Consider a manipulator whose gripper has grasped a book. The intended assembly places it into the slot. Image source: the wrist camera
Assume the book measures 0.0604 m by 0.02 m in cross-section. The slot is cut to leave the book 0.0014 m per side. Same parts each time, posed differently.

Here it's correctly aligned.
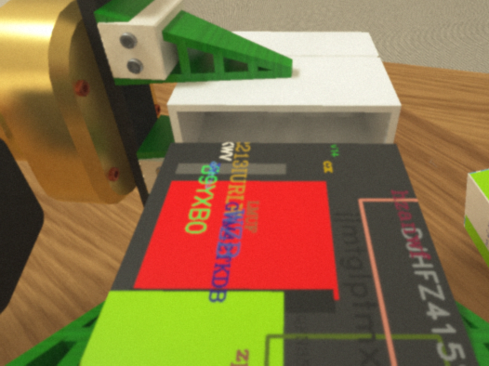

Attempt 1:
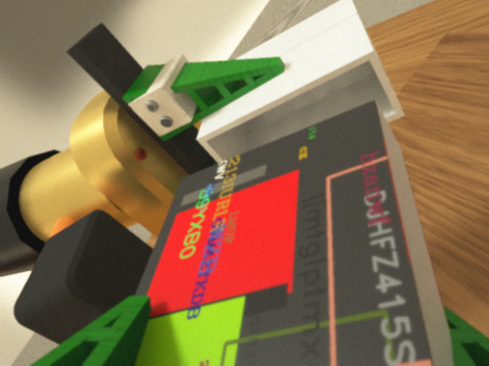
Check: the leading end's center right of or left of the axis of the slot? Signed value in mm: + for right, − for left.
-3.7
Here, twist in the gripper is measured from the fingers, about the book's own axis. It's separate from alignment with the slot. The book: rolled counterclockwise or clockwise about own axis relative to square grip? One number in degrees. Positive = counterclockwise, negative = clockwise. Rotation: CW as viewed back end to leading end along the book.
30
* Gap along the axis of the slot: 26.3 mm
